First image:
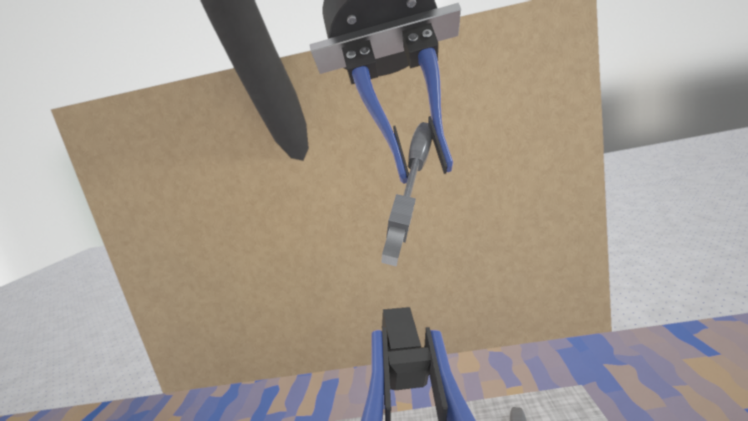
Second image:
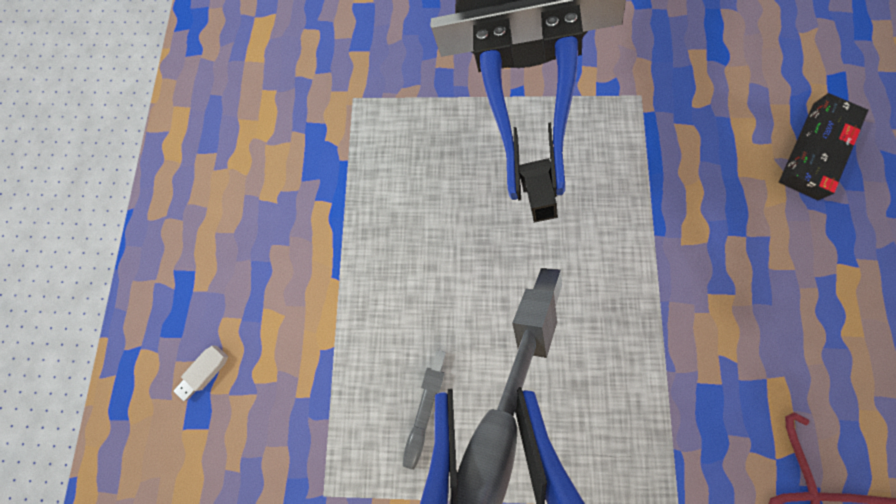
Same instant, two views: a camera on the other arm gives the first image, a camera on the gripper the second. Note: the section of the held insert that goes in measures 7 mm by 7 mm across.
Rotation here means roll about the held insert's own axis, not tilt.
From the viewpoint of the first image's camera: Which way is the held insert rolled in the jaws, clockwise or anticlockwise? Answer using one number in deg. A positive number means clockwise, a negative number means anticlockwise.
14

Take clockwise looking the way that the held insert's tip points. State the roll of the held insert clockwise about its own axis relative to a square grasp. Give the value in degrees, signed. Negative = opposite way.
-14
